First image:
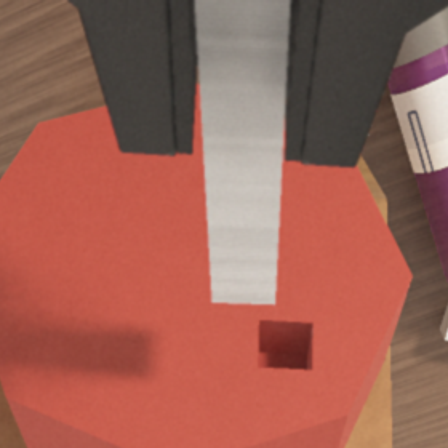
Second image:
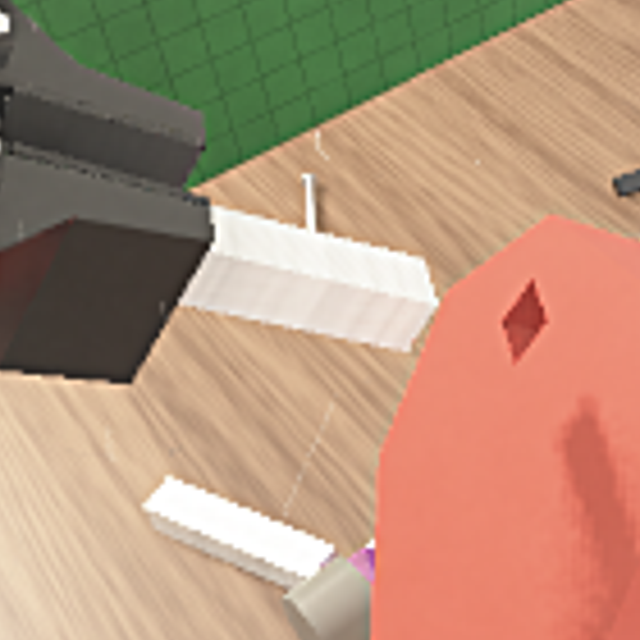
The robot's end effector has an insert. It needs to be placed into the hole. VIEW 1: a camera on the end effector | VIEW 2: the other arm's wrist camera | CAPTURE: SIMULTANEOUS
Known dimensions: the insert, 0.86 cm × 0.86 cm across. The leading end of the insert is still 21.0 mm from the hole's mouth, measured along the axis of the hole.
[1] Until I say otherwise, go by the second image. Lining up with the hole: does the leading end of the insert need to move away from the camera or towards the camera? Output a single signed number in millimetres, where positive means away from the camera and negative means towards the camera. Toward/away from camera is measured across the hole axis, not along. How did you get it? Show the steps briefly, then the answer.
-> The second image: tip at (415, 305), hole at (524, 321)
The first image: tip at (244, 277), hole at (285, 344)
Let g be the gap along the axis, d the offset away from the second image's camera, and s the offset downward in the second image
s ≈ 1.6 mm
In the second image it looks 14.1 mm out along the axis: 0.86 g + 0.51 d = 14.1
In the first image it looks -6.9 mm across the axis (right is positive): 0.72 d - 0.69 s = -6.9
Solving: g = 21.2 mm, d = -8.0 mm
Final answer: 8.0
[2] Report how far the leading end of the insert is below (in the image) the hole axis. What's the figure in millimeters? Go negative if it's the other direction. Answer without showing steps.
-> 1.6
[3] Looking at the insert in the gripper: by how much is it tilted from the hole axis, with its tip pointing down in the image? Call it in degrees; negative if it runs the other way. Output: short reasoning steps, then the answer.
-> Tip at (415, 305)
20 mm back along its center line: (273, 272)
If it were straight, that would be at (272, 268)
The difference has a component of 3.7 px down in the image
At about 8.27 px/mm, that's 3.7 / 8.27 = 0.4 mm
Its tail end leans asin(0.4 / 20) = 1° that way, so its tip points up in the image
Final answer: -1
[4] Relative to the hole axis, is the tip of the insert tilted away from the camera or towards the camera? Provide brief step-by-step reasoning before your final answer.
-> Tip at (415, 305)
20 mm back along its center line: (273, 272)
If it were straight, that would be at (272, 268)
The difference has a component of 1.6 px towards the camera
At about 2.88 px/mm, that's 1.6 / 2.88 = 0.6 mm
Its tail end leans asin(0.6 / 20) = 2° that way, so its tip points away from the camera
Final answer: away
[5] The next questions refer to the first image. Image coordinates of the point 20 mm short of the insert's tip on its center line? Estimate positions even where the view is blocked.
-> (244, 167)
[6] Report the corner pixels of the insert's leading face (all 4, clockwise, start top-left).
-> (214, 250), (275, 252), (274, 305), (212, 303)
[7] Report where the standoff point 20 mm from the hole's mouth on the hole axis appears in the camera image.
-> (296, 263)
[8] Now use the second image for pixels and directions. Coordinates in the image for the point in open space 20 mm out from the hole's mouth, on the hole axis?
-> (400, 288)
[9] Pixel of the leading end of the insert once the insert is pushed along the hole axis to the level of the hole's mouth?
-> (549, 340)
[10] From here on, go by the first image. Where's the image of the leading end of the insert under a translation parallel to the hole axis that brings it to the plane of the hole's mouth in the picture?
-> (240, 361)
